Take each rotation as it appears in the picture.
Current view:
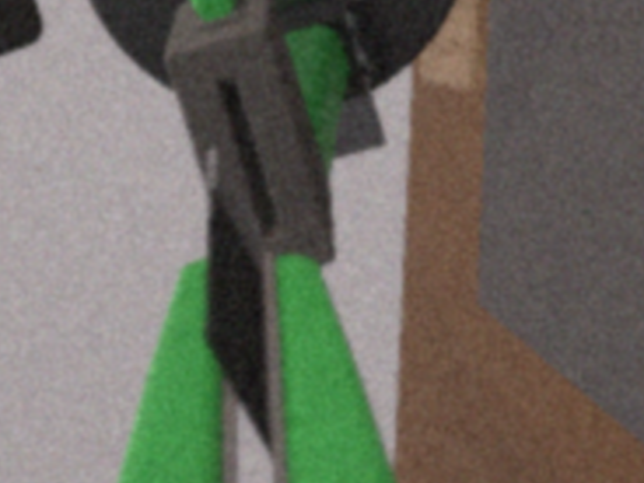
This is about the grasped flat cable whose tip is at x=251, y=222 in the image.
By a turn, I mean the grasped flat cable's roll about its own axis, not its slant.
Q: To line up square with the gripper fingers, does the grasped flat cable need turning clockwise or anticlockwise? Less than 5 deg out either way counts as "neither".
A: clockwise
